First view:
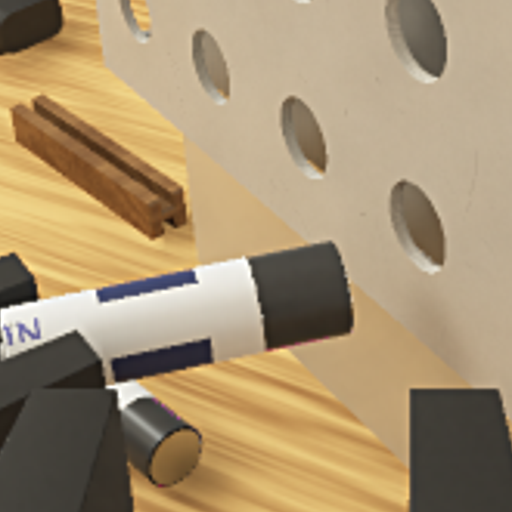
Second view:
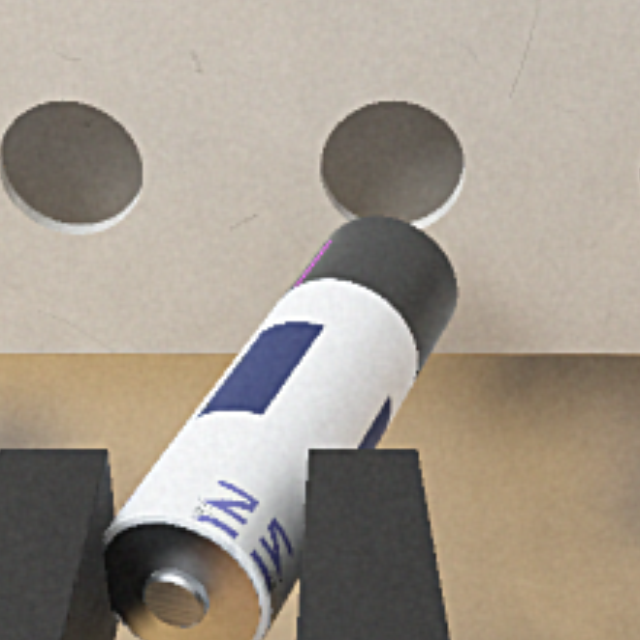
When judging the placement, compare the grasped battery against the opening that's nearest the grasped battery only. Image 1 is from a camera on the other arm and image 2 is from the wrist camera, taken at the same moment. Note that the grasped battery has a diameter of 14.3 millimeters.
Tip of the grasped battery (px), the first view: (342, 287)
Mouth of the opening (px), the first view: (416, 226)
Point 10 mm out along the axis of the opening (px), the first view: (361, 249)
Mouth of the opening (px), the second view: (392, 169)
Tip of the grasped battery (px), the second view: (388, 281)
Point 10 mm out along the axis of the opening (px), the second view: (393, 211)
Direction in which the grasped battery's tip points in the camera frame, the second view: [0.31, -0.55, 0.78]
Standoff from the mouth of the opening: 1.3 cm
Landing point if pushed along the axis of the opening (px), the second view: (387, 221)
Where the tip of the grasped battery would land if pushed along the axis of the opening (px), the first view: (415, 256)

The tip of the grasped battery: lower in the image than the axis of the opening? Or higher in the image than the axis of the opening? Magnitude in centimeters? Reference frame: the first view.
0.4 cm lower

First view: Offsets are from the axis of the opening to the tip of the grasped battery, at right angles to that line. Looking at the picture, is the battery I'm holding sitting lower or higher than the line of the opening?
lower

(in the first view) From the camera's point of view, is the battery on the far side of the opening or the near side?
The far side

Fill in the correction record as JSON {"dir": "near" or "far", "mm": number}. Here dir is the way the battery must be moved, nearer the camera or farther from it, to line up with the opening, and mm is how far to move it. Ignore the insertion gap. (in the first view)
{"dir": "near", "mm": 4}

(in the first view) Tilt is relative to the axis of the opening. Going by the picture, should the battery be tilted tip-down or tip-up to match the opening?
tip-up

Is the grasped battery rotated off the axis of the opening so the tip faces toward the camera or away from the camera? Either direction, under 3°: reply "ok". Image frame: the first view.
Toward

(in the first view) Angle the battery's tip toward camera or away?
away
